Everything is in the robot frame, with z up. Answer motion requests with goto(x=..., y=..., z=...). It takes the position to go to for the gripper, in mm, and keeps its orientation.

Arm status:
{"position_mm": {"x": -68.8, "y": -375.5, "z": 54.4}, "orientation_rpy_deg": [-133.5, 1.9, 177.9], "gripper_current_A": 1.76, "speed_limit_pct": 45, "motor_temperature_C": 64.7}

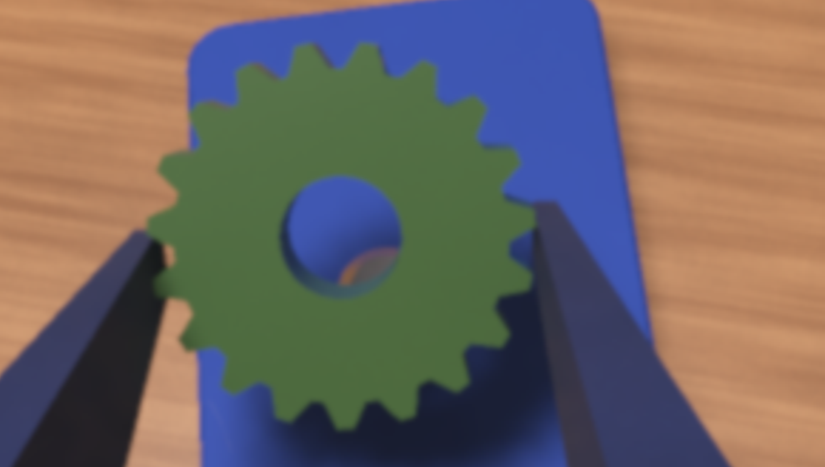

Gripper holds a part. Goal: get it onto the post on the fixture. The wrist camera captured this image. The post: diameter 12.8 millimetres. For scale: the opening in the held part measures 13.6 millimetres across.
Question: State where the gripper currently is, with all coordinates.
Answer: {"x": -68.8, "y": -375.5, "z": 54.4}

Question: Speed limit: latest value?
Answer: 45%
